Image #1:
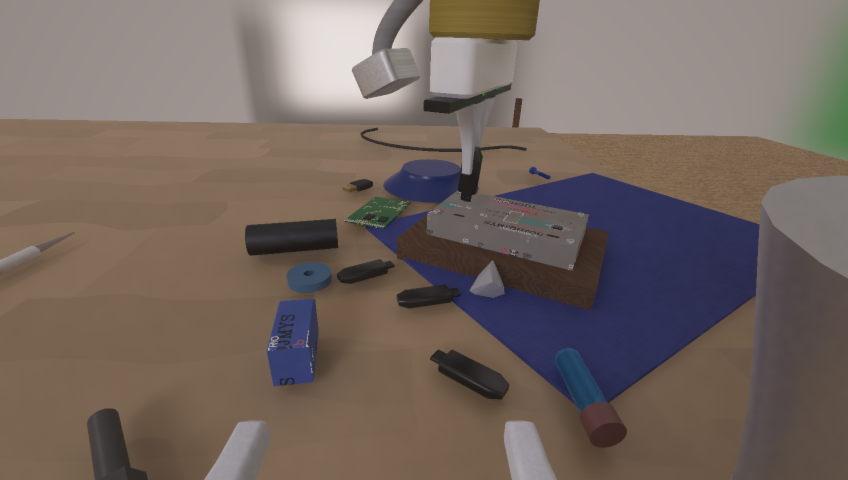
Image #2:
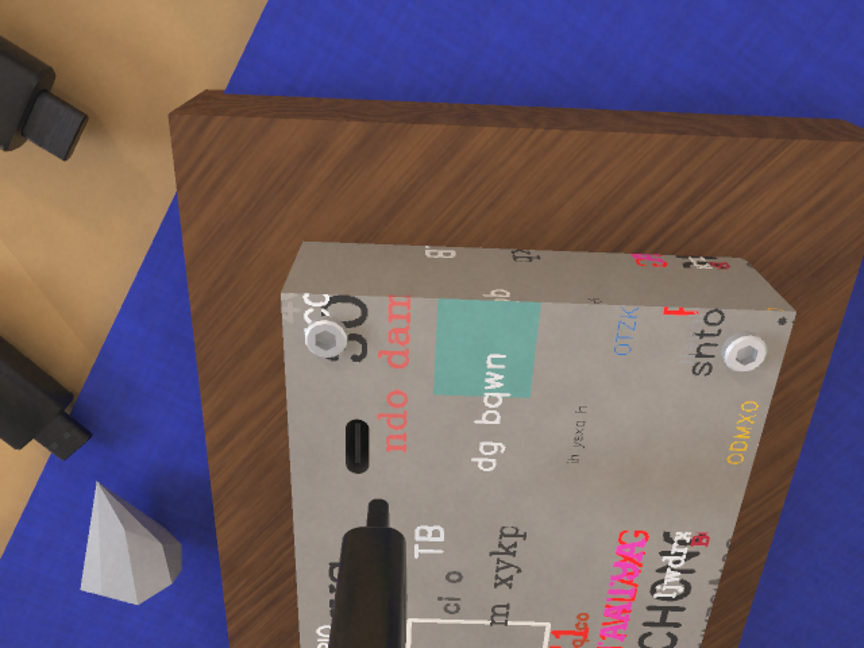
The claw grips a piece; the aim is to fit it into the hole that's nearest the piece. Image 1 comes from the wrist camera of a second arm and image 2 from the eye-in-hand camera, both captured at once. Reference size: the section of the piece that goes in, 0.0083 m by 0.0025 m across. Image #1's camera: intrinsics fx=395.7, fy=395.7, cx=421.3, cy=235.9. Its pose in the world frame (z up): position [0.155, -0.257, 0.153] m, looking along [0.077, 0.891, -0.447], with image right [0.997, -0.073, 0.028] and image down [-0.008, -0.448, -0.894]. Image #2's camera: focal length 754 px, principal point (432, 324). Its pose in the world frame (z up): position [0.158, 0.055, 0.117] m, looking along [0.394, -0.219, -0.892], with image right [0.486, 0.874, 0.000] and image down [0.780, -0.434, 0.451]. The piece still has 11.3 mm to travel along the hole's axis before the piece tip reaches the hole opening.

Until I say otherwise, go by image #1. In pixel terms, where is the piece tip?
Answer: (465, 200)
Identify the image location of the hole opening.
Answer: (459, 215)
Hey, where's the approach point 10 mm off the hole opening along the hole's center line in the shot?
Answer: (459, 203)
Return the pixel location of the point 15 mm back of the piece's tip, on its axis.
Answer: (468, 182)
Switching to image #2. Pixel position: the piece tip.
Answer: (379, 521)
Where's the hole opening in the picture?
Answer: (357, 447)
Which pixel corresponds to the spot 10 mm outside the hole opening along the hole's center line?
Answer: (350, 495)
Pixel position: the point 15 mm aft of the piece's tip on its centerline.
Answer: (371, 626)
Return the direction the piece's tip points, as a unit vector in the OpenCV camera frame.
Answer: [0.00, -0.52, 0.86]
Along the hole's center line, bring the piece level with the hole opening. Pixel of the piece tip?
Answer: (384, 465)
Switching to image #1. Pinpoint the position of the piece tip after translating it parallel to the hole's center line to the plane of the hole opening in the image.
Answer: (464, 214)
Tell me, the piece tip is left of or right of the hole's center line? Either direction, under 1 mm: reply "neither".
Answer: Right
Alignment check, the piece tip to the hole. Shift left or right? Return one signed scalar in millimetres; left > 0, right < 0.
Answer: 4.0
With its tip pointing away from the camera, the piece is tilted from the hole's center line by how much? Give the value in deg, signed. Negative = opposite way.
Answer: 1.3
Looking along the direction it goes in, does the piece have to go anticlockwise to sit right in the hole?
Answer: No
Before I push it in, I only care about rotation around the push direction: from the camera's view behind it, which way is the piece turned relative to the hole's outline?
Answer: Counterclockwise
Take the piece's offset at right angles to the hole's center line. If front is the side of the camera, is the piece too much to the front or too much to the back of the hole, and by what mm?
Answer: Too much to the back, 2.5 mm.
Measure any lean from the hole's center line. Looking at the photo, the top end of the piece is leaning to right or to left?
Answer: right
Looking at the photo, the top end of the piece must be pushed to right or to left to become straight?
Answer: left
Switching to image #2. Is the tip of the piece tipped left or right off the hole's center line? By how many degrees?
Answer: Left, 0.6°
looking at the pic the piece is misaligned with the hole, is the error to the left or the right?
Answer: to the right
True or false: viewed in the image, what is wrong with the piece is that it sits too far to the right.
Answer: True
